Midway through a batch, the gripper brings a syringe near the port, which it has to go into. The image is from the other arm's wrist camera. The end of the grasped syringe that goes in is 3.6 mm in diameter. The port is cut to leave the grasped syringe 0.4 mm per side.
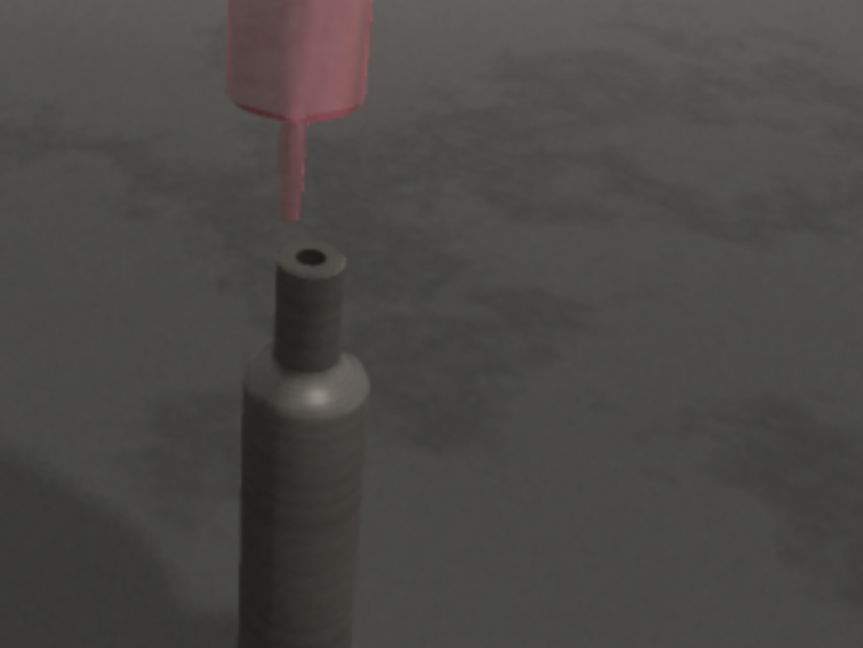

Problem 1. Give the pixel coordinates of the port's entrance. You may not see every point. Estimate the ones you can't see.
[310, 257]
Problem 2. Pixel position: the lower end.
[289, 216]
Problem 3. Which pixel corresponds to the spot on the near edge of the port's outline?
[310, 265]
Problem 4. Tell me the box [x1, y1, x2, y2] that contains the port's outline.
[295, 249, 326, 265]
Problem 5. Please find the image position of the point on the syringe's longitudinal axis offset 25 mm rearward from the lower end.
[297, 43]
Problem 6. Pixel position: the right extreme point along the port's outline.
[326, 258]
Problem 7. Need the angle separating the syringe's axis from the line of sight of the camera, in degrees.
60°
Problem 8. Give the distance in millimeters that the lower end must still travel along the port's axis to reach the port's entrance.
10.1 mm
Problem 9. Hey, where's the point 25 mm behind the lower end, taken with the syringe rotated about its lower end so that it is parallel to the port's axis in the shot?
[295, 42]
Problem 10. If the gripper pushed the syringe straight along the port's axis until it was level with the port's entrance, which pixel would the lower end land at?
[287, 280]
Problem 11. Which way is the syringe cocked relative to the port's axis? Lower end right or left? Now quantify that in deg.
left, 1°
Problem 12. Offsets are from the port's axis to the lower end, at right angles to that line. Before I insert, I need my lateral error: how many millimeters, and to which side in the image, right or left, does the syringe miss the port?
3.1 mm, left
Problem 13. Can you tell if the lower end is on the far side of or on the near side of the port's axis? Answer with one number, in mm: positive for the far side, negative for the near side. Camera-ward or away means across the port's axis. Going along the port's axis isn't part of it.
-6.4
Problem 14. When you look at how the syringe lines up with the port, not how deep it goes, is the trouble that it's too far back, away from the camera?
No
